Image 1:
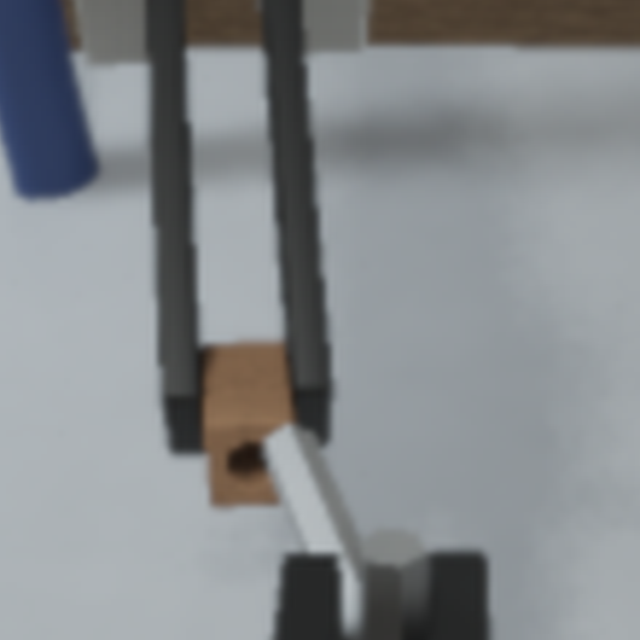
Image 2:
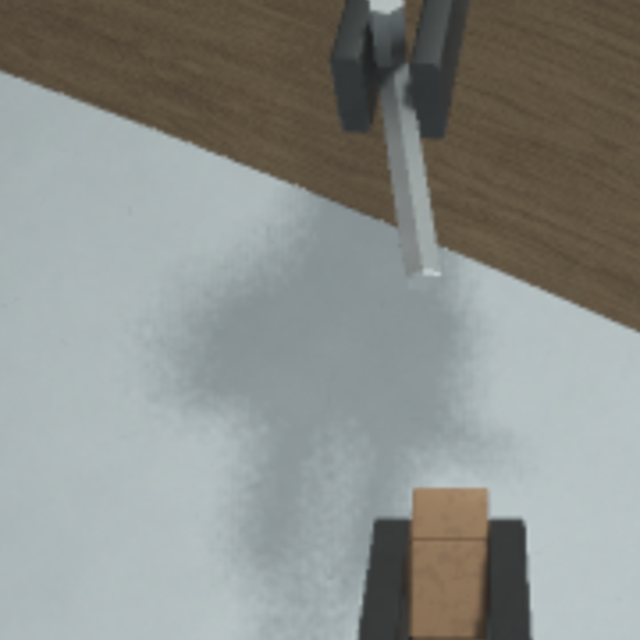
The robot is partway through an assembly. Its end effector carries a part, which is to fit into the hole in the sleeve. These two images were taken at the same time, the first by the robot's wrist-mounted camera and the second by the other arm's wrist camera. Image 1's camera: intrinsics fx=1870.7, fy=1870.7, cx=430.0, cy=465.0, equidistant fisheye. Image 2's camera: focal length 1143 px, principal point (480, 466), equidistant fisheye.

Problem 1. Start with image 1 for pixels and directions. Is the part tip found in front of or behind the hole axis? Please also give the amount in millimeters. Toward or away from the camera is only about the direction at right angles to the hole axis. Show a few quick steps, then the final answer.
Image 1: leading end at (289, 446), hole at (251, 465)
Image 2: leading end at (424, 282), hole at (450, 500)
Let g be the gap along the axis, d the offset away from image 1's camera, and s the offset to the right in image 1
s ≈ 4.7 mm
In image 1 it looks -1.8 mm out along the axis: 0.5 g + 0.87 d - 0.02 s = -1.8
In image 2 it looks 33.7 mm out along the axis: 0.94 g - 0.34 d = 33.7
Solving: g = 29.1 mm, d = -18.7 mm
Answer: In front, 18.7 mm
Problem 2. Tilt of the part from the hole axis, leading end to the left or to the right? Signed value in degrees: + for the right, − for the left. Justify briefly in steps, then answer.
Leading end at (289, 446)
30 mm back along its center line: (352, 596)
If it were straight, that would be at (307, 597)
The difference has a component of 45.1 px to the right
At about 10.21 px/mm, that's 45.1 / 10.21 = 4.4 mm
Its tail end leans asin(4.4 / 30) = 8° that way, so its leading end points to the left
Answer: -8
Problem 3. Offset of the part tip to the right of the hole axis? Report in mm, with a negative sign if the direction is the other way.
4.7
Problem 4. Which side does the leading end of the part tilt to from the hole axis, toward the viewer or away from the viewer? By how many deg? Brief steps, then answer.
If it were straight, the part would be seen about 30° from end-on
It's seen about 32° from end-on
Its tail end leans 32 - 30 = 2° away from the viewer, so its leading end points toward the viewer
Answer: Toward, 2°
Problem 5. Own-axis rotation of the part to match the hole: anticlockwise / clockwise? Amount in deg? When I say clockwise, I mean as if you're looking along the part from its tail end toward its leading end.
Can't tell exactly from this view: somewhere between 11° clockwise and 21° anticlockwise. I'd look again from closer, or from another side.
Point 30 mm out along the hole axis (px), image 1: (262, 594)
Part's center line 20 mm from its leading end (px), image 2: (408, 180)
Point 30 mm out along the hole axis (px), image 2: (452, 334)
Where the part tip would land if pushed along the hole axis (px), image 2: (419, 455)
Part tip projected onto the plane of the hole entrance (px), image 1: (276, 333)
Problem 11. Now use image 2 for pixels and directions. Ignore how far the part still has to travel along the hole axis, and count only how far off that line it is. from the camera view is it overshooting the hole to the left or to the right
to the left
